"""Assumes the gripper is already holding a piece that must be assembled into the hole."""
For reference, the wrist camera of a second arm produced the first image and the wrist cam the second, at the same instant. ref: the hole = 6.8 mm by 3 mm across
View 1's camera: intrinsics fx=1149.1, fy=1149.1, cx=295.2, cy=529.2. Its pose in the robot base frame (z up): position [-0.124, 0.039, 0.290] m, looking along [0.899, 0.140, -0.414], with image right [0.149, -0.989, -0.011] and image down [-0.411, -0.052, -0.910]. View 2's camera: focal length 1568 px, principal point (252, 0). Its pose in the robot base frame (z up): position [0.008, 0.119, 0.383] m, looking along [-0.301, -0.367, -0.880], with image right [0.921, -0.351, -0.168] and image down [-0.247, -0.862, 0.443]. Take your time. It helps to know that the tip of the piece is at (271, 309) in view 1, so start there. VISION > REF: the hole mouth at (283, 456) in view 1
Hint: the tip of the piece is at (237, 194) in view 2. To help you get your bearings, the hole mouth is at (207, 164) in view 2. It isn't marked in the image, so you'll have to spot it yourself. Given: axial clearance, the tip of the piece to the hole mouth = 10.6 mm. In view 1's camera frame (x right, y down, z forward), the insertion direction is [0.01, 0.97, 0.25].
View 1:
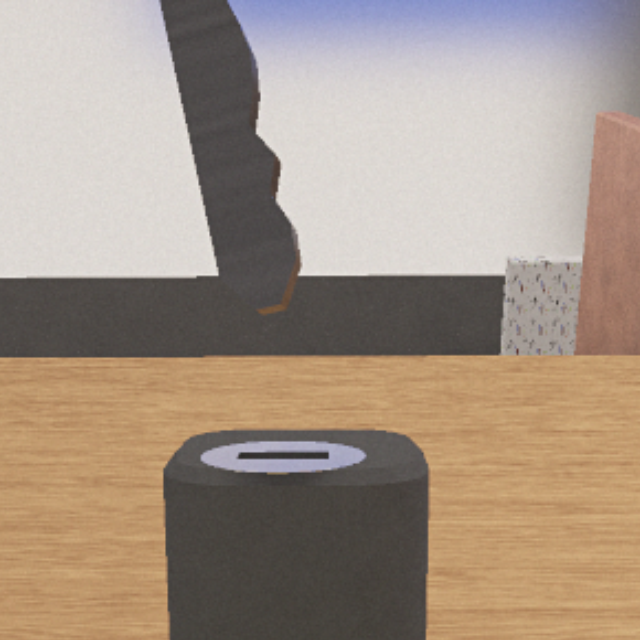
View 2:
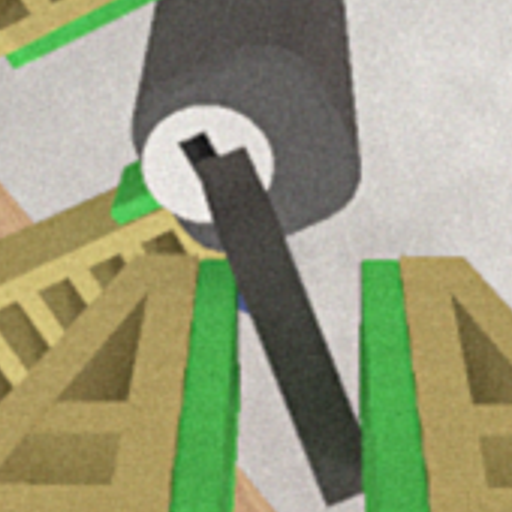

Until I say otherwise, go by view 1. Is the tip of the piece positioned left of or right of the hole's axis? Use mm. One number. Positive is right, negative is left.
-0.7
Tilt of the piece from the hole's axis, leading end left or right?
Right
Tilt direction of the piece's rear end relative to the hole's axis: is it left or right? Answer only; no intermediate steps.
Left
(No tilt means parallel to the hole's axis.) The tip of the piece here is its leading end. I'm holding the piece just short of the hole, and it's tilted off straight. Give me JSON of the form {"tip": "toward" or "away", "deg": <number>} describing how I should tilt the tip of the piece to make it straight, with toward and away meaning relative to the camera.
{"tip": "away", "deg": 14.0}
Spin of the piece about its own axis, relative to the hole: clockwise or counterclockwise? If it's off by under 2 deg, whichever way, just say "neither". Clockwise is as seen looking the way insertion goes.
Clockwise
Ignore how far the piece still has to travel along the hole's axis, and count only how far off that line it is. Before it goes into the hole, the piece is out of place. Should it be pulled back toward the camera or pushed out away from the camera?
Pulled back
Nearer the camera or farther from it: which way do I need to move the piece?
Nearer the camera.
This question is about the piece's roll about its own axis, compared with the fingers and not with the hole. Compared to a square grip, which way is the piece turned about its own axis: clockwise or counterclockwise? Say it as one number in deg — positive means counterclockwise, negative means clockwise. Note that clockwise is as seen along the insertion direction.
21.1
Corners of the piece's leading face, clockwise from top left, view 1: (256, 310), (280, 304), (286, 309), (262, 315)
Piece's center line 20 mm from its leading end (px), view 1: (216, 51)
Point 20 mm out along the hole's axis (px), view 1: (279, 177)
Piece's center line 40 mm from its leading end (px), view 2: (288, 327)
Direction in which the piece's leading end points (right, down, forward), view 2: [-0.09, -0.09, 0.99]
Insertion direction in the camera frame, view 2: [0.02, -0.37, 0.93]
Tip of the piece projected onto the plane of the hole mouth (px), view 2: (240, 139)
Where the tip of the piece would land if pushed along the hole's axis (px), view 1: (273, 446)
